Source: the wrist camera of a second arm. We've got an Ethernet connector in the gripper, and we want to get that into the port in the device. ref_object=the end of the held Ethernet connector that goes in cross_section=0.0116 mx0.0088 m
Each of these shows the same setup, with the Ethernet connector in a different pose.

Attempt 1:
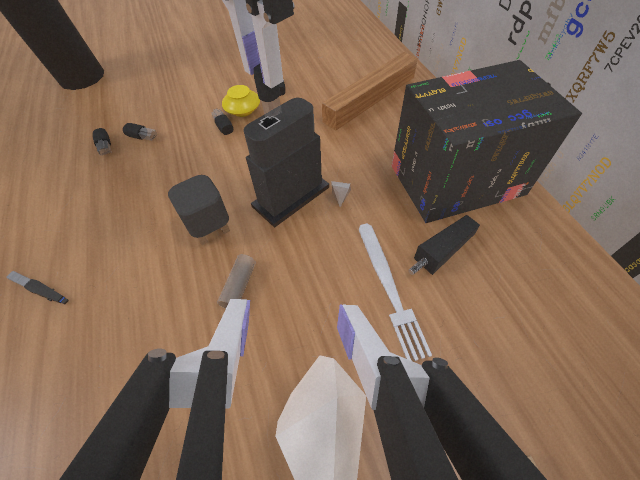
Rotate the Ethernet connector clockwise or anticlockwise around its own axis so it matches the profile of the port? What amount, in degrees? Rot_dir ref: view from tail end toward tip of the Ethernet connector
8 degrees clockwise
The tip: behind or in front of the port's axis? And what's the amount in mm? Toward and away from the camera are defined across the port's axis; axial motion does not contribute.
1.6 mm in front
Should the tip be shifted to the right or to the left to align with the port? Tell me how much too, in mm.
4.0 mm left
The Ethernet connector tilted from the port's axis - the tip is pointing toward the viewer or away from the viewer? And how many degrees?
3 degrees toward

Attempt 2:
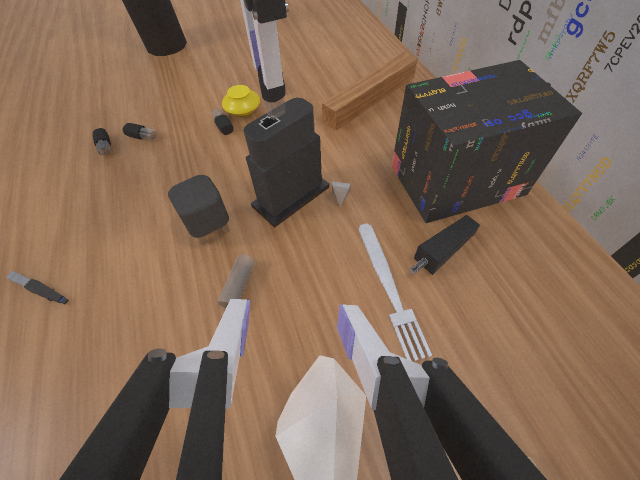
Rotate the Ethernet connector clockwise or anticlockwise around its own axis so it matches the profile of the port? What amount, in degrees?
0 degrees
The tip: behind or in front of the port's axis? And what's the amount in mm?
9.4 mm in front
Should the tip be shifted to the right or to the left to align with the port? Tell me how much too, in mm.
6.4 mm left
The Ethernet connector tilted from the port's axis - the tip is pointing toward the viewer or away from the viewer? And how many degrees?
1 degree toward

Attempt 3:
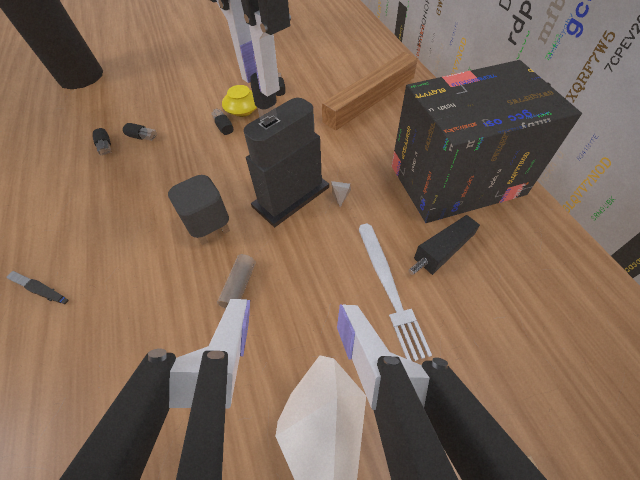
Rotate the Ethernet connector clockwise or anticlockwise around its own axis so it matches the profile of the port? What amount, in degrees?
0 degrees
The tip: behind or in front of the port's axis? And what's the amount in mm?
0.2 mm in front
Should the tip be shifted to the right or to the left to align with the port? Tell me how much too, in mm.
0.2 mm right
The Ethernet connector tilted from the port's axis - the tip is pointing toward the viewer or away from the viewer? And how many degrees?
0 degrees
